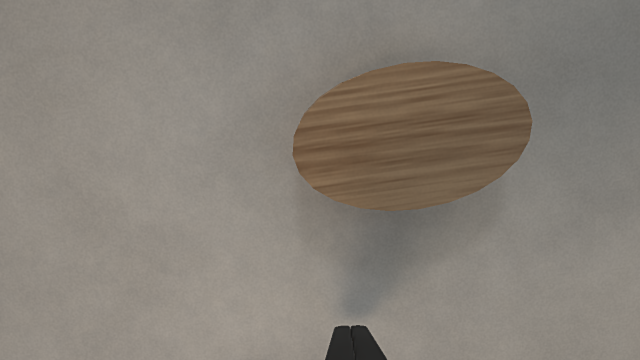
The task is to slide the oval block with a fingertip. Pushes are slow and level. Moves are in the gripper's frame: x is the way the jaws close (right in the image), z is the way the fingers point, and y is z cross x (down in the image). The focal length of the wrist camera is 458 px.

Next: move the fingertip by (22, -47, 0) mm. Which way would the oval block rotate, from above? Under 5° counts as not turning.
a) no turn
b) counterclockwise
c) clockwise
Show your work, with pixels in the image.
The push goes from (350, 333) to (431, 170).
In the image, it goes mostly up.
The center of mass is at (405, 135).
The push's line passes right of the center of mass.
Pushing up, right of the center of mass, turns it counterclockwise.
Answer: b

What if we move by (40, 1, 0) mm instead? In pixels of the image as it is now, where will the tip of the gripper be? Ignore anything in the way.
(490, 334)
